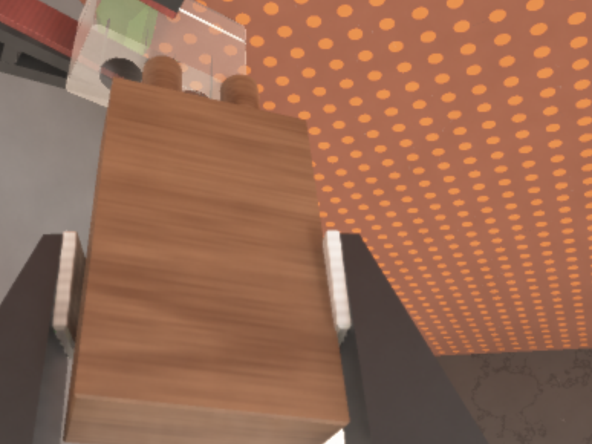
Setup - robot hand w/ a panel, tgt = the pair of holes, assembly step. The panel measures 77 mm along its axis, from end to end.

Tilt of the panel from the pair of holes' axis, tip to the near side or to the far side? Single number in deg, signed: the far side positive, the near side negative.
+2
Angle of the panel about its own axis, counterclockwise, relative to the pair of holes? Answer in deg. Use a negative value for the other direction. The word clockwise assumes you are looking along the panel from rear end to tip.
+13
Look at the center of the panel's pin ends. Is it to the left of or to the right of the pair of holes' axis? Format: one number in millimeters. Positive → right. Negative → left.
+9
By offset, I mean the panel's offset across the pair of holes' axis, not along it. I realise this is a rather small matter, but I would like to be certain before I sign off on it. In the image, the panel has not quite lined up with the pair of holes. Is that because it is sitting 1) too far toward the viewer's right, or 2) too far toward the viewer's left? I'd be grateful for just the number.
1
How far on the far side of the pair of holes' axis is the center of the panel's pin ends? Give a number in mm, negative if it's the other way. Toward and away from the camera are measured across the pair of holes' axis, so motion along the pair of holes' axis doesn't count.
-4
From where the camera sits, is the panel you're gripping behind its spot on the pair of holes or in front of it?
In front
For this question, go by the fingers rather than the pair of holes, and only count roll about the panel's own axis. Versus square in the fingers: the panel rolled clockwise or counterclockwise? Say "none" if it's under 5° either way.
clockwise
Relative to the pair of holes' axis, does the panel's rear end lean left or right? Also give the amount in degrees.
right, 1°
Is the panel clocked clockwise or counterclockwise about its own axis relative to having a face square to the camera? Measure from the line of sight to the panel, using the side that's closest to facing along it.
clockwise
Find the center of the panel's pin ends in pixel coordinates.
[201, 79]
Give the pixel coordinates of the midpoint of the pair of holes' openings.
[156, 91]
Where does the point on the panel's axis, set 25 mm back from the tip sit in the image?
[201, 165]
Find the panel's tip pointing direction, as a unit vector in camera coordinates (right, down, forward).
[-0.01, -0.82, 0.57]
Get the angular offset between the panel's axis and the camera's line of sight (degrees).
37°
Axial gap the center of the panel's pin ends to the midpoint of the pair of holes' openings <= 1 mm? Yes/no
yes
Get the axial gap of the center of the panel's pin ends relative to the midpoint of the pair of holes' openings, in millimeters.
0 mm
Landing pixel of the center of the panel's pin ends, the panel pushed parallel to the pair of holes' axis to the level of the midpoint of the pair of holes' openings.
[201, 78]
